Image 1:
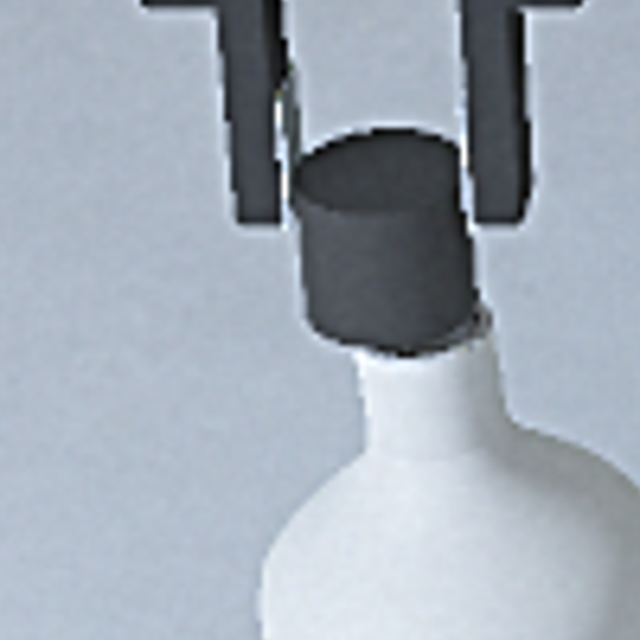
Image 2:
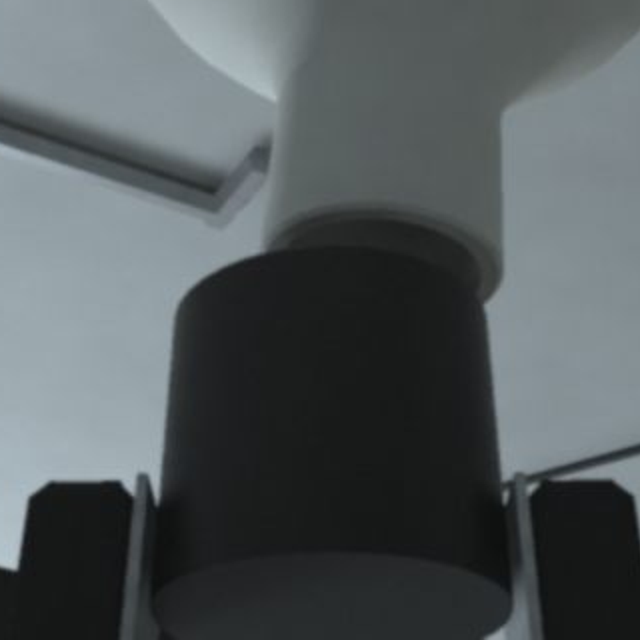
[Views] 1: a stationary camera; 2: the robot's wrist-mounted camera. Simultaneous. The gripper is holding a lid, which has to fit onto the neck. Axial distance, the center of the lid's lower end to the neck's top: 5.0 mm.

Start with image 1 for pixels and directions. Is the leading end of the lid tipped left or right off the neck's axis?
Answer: left

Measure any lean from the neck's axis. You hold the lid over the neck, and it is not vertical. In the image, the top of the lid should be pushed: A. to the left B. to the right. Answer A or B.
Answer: A

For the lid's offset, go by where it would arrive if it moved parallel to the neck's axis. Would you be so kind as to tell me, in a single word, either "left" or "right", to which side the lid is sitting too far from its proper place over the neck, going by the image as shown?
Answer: left

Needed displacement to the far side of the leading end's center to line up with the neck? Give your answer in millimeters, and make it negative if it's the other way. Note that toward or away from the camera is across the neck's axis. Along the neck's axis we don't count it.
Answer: 0
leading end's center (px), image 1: [391, 304]
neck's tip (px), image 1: [422, 326]
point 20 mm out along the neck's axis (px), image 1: [404, 217]
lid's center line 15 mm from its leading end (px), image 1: [385, 222]
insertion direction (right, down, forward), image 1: [0.09, 0.92, 0.39]
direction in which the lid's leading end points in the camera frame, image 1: [0.01, 0.92, 0.39]
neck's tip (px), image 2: [379, 273]
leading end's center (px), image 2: [330, 325]
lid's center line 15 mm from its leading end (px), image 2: [331, 494]
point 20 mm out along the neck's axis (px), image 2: [367, 493]
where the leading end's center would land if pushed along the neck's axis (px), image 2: [334, 276]
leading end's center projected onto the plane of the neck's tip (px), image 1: [396, 331]

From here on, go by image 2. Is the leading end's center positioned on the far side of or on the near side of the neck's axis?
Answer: far side

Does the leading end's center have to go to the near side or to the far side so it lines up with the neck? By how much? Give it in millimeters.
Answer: 1 mm to the near side
